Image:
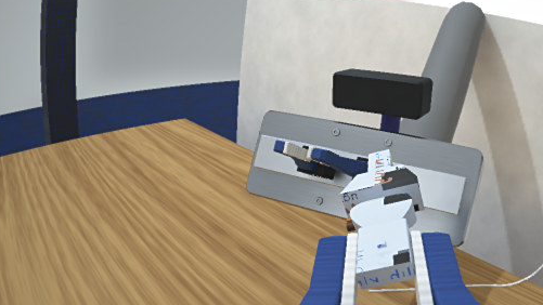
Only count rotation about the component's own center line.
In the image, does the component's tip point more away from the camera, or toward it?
Away
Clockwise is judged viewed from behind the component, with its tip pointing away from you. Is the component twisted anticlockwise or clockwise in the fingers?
Anticlockwise
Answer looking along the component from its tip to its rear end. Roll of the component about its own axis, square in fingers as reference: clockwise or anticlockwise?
Clockwise
